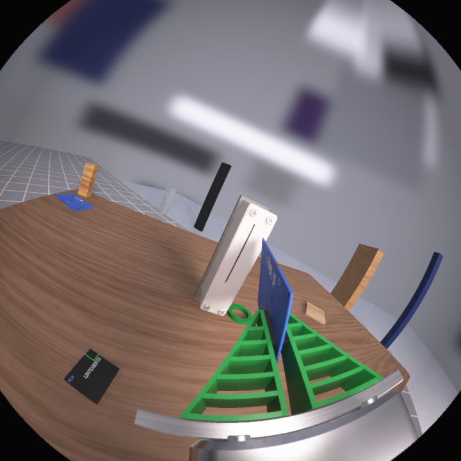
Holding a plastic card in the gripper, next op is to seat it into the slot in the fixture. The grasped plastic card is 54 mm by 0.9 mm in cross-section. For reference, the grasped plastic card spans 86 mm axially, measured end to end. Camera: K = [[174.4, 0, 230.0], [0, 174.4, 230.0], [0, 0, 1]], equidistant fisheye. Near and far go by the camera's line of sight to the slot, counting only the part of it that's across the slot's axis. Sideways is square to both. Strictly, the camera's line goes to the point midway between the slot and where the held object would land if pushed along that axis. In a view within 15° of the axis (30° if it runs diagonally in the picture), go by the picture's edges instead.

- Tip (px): (260, 271)
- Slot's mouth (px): (239, 255)
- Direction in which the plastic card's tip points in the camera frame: [0.08, -0.14, 0.99]
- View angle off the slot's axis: 24.2 degrees
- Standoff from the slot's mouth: 0.63 cm
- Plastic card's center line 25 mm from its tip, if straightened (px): (269, 288)
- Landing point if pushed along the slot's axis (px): (258, 267)
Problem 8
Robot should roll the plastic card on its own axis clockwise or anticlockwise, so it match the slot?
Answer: clockwise
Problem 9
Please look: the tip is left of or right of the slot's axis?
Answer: Right
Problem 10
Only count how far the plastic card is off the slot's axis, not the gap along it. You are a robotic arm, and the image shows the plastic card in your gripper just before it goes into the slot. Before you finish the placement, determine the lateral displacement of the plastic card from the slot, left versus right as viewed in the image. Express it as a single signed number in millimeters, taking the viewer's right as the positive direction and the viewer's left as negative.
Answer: +10.7 mm
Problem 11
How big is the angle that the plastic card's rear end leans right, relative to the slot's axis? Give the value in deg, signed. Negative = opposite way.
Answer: -5.8
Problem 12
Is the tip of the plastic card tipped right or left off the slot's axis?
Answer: Right
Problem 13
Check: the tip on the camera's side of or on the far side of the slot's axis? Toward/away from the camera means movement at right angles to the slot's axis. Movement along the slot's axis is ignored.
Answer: Far side
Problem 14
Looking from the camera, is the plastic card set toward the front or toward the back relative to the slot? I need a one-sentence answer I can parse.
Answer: It is set toward the back.
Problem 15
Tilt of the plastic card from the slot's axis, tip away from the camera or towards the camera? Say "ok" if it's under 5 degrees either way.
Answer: Away
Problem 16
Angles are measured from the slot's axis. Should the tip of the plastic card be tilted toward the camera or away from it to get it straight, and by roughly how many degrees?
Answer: Toward the camera, 9.6°
